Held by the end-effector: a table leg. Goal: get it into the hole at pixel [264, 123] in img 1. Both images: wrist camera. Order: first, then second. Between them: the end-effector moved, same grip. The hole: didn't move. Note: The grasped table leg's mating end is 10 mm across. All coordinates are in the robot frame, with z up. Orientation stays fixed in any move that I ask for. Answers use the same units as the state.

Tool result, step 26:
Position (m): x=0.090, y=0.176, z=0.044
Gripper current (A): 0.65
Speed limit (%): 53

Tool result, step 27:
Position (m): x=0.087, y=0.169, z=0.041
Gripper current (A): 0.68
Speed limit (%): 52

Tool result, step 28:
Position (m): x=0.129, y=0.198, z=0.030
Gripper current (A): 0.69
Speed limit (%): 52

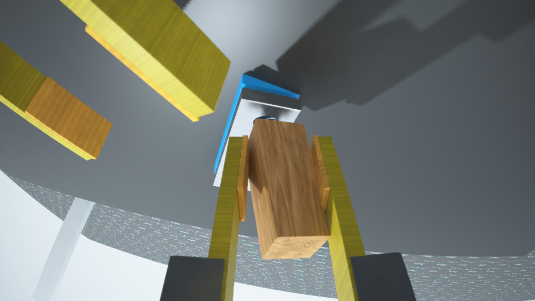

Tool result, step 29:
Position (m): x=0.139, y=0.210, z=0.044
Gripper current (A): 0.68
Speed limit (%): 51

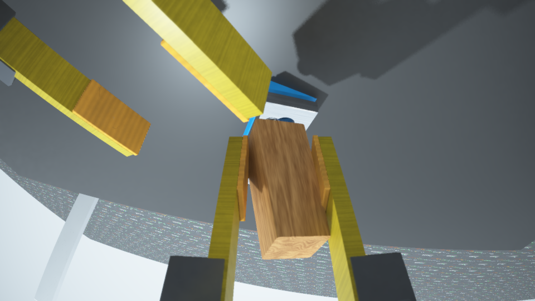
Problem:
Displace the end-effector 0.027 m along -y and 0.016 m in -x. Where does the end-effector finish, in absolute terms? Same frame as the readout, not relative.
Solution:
x=0.123, y=0.183, z=0.044
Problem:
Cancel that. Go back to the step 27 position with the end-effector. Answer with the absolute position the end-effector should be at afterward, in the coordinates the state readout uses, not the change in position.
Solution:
x=0.087, y=0.169, z=0.041
